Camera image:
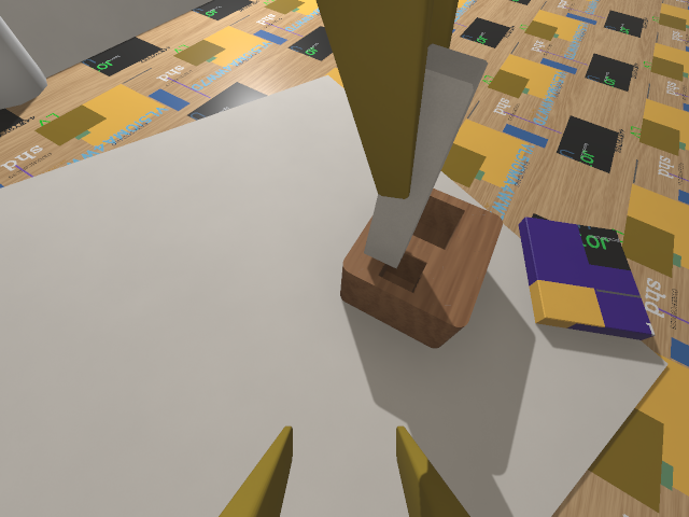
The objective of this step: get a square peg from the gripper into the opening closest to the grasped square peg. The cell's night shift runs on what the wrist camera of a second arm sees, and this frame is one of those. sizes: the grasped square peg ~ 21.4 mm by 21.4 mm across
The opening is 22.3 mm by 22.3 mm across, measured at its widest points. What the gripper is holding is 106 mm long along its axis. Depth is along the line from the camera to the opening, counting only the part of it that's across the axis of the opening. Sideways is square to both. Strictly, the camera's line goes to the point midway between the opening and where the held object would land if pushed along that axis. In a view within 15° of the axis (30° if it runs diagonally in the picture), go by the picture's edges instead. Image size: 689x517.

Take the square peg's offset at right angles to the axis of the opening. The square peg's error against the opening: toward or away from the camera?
Away

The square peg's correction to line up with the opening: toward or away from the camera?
Toward

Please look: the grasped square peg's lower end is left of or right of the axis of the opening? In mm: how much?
14 mm left

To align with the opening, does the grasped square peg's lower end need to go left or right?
right

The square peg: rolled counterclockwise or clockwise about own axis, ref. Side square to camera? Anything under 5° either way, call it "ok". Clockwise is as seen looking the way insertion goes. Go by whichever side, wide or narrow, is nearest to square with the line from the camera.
clockwise

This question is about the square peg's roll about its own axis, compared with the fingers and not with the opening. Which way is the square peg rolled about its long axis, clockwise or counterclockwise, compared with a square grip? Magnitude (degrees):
0°

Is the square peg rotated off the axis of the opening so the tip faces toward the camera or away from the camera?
toward

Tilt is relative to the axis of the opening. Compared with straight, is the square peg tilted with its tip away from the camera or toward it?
It's tilted with its tip toward the camera.

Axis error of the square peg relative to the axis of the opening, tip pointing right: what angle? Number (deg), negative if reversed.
-1
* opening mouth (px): [403, 269]
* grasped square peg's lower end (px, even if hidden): [386, 249]
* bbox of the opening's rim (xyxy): [378, 247, 427, 292]
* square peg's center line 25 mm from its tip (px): [395, 222]
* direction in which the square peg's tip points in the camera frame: [-0.09, 0.55, 0.83]
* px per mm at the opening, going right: 1.7
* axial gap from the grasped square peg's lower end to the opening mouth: 3 mm
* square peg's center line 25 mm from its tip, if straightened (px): [393, 224]
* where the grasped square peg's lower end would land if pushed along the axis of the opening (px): [385, 251]
